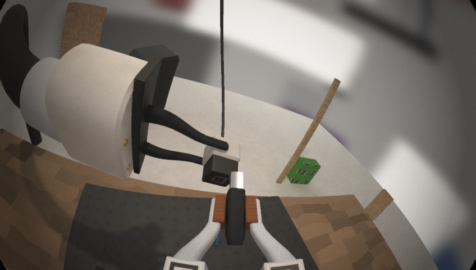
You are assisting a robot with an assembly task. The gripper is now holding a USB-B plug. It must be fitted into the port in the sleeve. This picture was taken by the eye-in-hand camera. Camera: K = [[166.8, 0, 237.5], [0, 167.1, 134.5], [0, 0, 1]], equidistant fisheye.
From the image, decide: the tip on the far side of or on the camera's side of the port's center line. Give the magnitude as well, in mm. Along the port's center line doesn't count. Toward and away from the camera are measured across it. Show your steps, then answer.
Tip at (236, 174), port at (219, 179)
Gap along the axis ≈ 1.7 mm
Pushed straight in, it lands at (236, 171)
Its miss has a component of 8.8 px towards the camera
Scale that way ≈ 0.63 px/mm
Offset = 8.8 / 0.63 = 14.0 mm
Answer: camera's side, 14.0 mm
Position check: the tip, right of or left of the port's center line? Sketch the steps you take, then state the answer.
Tip at (236, 174), port at (219, 179)
Gap along the axis ≈ 1.7 mm
Pushed straight in, it lands at (236, 171)
Its miss has a component of 16.5 px right
Scale that way ≈ 1.46 px/mm
Offset = 16.5 / 1.46 = 11.3 mm
Answer: right
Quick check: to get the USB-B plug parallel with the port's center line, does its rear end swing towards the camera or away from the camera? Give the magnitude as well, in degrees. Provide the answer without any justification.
0 degrees
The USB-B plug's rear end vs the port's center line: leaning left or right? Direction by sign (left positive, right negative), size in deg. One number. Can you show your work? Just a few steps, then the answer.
Tip at (236, 174)
30 mm back along its center line: (235, 220)
If it were straight, that would be at (235, 220)
The difference has a component of 0.0 px right
At about 1.76 px/mm, that's 0.0 / 1.76 = 0.0 mm
Its rear end leans asin(0.0 / 30) = 0° that way
Answer: 0
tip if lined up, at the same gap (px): (218, 181)
